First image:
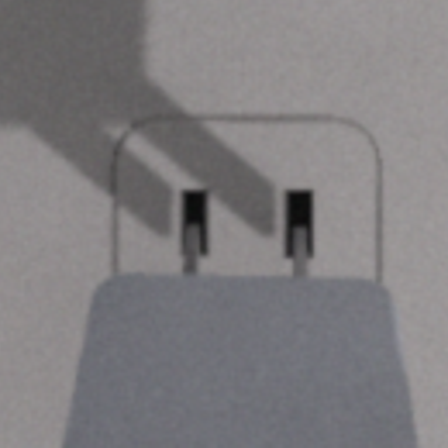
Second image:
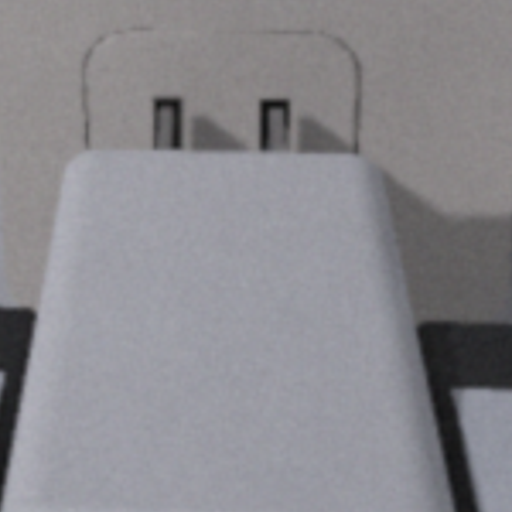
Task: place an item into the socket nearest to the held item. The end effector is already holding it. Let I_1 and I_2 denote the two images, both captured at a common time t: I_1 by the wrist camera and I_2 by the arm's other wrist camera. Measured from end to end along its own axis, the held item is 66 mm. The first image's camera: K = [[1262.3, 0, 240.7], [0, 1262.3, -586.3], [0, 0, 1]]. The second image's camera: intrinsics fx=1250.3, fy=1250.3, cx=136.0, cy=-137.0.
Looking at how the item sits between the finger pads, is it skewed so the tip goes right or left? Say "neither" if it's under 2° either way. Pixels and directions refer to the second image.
neither

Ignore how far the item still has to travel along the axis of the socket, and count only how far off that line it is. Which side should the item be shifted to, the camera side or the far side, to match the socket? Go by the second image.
The far side, 1.6 mm.

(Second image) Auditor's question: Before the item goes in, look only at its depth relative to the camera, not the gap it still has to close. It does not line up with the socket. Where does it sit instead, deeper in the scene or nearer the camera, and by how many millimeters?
Nearer the camera, 1.6 mm

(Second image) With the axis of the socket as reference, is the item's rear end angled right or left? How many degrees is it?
Right, 1°
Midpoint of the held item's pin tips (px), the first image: (246, 250)
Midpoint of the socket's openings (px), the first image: (246, 223)
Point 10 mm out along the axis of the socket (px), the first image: (246, 280)
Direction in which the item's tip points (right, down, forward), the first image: [0.02, 0.01, 1.00]
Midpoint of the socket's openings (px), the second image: (221, 128)
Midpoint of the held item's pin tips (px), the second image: (220, 129)
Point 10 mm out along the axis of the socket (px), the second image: (220, 177)
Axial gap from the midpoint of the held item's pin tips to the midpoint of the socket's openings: 0.0026 m
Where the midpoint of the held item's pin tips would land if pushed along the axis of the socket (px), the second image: (221, 117)
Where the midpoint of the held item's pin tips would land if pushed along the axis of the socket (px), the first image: (246, 236)

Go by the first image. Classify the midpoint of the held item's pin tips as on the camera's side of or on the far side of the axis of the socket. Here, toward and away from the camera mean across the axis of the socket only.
Far side
